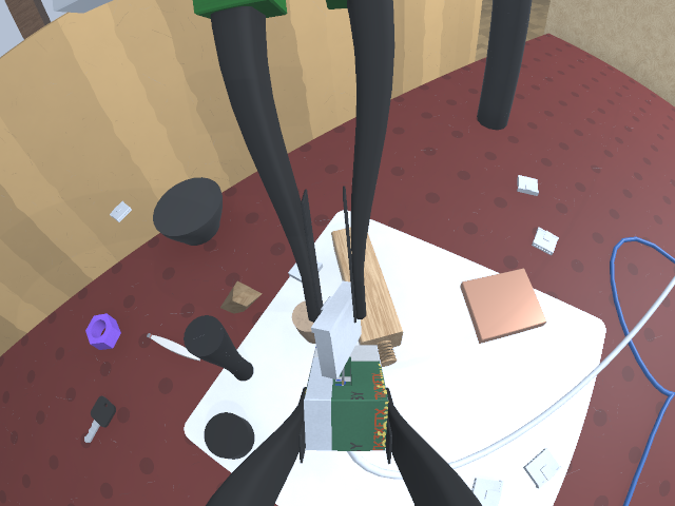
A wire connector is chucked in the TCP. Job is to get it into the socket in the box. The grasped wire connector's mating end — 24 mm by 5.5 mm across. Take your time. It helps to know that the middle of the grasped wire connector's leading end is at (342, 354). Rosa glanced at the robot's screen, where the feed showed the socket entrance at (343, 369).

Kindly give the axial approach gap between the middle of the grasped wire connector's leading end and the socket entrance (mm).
6
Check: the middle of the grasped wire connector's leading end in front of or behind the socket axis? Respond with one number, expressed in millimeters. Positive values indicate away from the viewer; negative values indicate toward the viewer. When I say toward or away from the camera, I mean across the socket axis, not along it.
0
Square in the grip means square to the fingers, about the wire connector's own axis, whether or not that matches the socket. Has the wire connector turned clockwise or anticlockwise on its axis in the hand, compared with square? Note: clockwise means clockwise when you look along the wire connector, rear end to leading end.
Clockwise
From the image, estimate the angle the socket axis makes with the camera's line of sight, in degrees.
65
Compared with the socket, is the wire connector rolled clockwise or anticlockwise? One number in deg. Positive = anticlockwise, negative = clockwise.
-22
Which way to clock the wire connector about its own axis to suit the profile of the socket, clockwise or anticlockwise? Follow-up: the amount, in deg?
22° anticlockwise
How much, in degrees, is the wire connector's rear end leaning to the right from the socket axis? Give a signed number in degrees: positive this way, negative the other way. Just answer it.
-5
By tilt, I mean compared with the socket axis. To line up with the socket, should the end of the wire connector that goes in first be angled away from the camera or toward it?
toward
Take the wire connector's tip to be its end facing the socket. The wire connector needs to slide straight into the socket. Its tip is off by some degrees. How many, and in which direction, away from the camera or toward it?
22 degrees, away from the camera.
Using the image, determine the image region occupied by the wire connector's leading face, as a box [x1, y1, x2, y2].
[321, 331, 361, 380]
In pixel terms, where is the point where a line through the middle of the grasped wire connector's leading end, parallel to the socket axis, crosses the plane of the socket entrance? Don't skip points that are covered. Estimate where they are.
(342, 369)
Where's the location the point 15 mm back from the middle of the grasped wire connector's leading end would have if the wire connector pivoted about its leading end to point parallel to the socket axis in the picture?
(343, 314)
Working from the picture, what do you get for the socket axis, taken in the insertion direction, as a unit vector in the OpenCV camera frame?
[0.00, 0.99, 0.12]
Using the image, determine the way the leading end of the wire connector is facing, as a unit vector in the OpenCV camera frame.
[0.09, 0.87, 0.48]
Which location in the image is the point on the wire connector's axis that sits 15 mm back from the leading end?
(339, 322)
